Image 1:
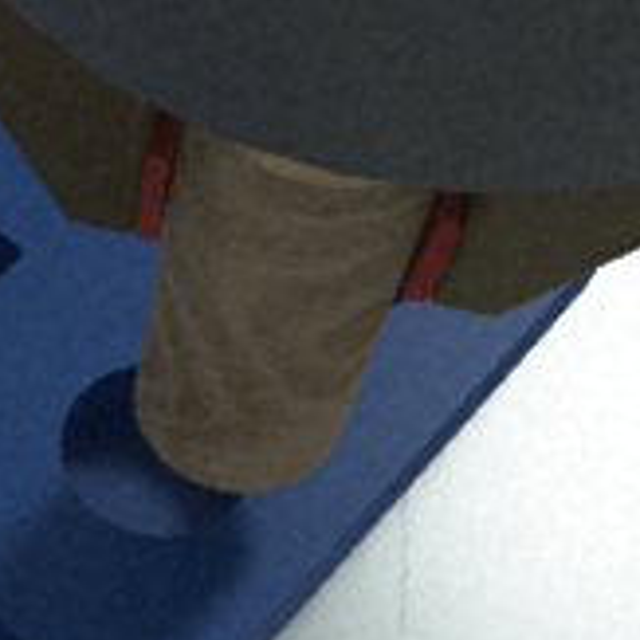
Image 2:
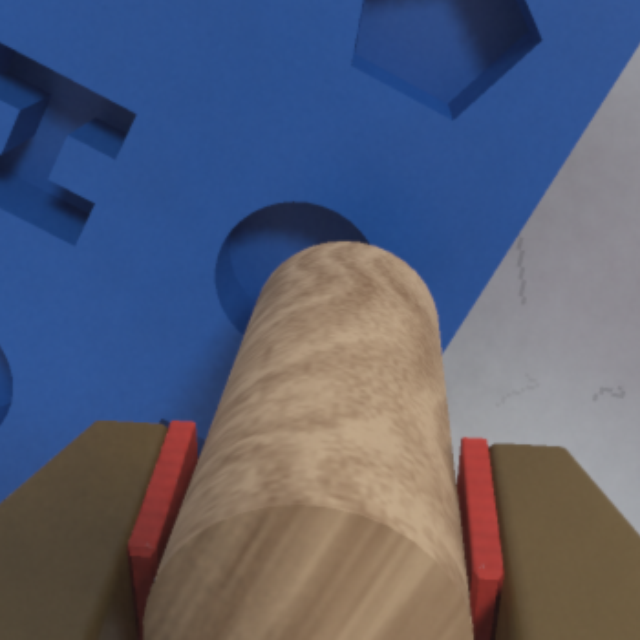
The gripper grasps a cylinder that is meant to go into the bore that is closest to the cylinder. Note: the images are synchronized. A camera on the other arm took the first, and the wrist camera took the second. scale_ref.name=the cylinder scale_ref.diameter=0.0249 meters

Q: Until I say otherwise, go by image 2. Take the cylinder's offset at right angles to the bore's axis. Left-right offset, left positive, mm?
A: -8.1 mm
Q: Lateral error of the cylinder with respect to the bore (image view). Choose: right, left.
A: Right
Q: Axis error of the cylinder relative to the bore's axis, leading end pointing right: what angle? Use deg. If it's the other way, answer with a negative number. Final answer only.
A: 0.0
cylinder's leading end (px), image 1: [238, 400]
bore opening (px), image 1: [158, 447]
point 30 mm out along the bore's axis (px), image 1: [187, 314]
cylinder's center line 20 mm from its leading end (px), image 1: [266, 304]
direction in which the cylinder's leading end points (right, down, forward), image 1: [-0.02, 0.42, 0.91]
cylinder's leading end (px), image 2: [345, 328]
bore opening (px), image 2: [297, 281]
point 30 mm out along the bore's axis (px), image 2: [271, 374]
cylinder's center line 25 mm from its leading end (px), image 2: [333, 426]
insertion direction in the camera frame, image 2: [0.07, -0.29, 0.95]
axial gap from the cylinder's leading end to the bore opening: 15.5 mm
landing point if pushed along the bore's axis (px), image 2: [350, 285]
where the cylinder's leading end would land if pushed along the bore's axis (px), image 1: [220, 464]
